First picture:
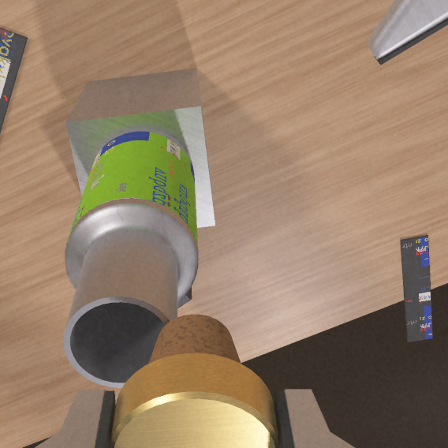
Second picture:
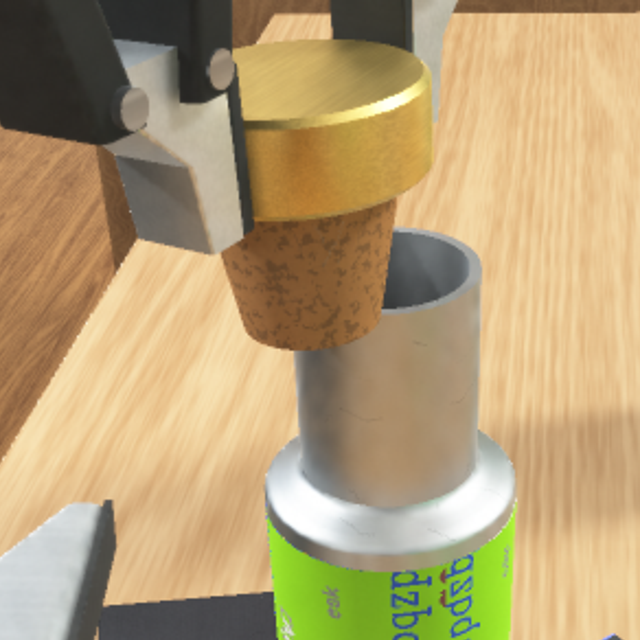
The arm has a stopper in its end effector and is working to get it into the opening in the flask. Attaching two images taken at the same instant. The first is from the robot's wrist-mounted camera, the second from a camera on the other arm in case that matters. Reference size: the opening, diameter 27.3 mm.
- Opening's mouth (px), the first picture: (120, 343)
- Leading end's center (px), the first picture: (194, 344)
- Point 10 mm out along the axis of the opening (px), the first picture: (116, 369)
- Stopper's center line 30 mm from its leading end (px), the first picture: (194, 436)
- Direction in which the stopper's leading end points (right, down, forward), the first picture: [0.00, -0.43, 0.90]
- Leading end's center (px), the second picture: (312, 318)
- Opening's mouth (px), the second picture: (384, 268)
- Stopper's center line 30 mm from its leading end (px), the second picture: (295, 119)
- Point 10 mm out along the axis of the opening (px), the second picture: (382, 209)
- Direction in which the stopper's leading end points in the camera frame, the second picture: [0.08, 0.82, 0.57]
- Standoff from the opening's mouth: 0.6 mm
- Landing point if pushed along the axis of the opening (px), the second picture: (312, 322)
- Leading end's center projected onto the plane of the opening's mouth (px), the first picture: (194, 342)
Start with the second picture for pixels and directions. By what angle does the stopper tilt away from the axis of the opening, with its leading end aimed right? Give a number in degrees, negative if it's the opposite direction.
1.3
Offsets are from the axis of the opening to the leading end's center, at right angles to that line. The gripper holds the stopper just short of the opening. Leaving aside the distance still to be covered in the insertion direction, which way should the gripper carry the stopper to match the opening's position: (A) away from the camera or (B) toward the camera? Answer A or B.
A
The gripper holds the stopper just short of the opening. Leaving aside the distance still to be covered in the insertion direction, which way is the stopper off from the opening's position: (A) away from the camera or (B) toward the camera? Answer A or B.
B
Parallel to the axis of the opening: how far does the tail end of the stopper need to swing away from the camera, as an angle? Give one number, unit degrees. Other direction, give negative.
-2.4
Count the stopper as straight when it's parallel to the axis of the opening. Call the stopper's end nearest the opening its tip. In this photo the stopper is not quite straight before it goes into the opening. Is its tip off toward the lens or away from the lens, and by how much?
Toward the lens, 2.4°
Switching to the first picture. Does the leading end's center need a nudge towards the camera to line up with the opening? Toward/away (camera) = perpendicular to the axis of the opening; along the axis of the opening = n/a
No
